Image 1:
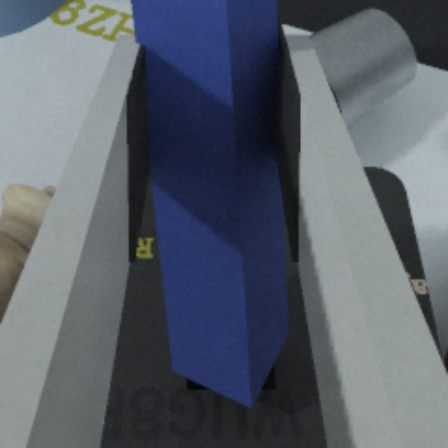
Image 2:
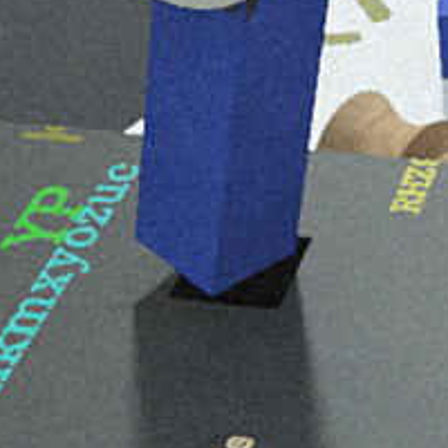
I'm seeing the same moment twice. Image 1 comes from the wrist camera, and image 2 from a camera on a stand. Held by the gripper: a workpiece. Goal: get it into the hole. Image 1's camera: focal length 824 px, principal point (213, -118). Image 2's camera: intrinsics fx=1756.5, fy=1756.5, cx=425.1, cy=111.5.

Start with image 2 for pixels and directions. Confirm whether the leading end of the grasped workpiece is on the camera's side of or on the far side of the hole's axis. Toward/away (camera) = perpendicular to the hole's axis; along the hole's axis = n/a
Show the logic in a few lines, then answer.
Image 2: tip at (215, 245), hole at (241, 266)
Image 1: tip at (231, 352), hole at (230, 343)
Let g be the gap along the axis, d the offset away from image 2's camera, and s the offset to the right in image 2
s ≈ -2.9 mm
In image 2 it looks 3.4 mm out along the axis: 0.79 g + 0.62 d = 3.4
In image 1 it looks 0.3 mm across the axis (right is positive): -0.89 d - 0.46 s = 0.3
Solving: g = 3.4 mm, d = 1.2 mm
Answer: Far side

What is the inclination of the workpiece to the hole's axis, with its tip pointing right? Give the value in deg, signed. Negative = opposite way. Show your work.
Tip at (215, 245)
30 mm back along its center line: (235, 51)
If it were straight, that would be at (182, 51)
The difference has a component of 52.2 px right
At about 8.27 px/mm, that's 52.2 / 8.27 = 6.3 mm
Its upper end leans asin(6.3 / 30) = 12° that way, so its tip points left
Answer: -12

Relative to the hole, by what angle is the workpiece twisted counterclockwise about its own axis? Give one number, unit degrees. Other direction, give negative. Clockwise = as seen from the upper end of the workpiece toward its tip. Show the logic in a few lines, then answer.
Across its tip, its midline runs from (177, 217) to (254, 273)
Matched to the hole, that would run from (162, 230) to (269, 259)
So it's rolled about 28° clockwise
Answer: -28

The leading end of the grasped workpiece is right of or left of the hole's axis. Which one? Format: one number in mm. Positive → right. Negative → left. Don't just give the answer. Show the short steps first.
Tip at (215, 245), hole at (241, 266)
Gap along the axis ≈ 3.4 mm
Pushed straight in, it lands at (218, 265)
Its miss has a component of 22.0 px left
Scale that way ≈ 7.64 px/mm
Offset = 22.0 / 7.64 = 2.9 mm
Answer: -2.9

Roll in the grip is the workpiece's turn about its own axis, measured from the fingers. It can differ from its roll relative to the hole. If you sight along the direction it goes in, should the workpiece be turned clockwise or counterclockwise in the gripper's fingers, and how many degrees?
Counterclockwise, 28 degrees

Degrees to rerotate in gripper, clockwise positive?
-28°
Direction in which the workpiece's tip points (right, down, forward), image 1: [0.06, 0.92, 0.38]
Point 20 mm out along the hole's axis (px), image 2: (221, 142)
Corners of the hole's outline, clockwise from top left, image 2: (206, 226), (313, 237), (278, 310), (166, 297)
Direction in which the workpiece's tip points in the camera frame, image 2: [-0.15, 0.83, 0.54]
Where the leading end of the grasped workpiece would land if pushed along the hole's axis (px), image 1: (231, 362)

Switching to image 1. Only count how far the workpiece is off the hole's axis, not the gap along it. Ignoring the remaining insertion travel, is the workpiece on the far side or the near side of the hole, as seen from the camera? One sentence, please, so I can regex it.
It is on the near side.

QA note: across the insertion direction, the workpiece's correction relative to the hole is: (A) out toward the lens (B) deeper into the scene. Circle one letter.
B
